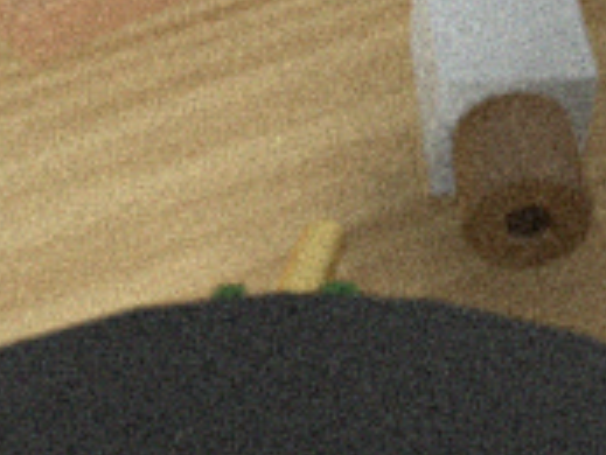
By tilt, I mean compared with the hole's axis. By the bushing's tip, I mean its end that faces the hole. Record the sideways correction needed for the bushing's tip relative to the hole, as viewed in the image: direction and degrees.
Left, 16°
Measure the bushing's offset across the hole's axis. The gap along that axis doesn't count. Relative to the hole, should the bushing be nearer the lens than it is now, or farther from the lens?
Farther
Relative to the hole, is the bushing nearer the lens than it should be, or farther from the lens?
Nearer
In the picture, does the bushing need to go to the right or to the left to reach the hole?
It needs to go to the right.
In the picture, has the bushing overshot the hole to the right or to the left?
It has overshot to the left.
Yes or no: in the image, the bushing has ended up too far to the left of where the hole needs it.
Yes
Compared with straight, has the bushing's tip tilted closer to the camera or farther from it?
Farther from the camera.
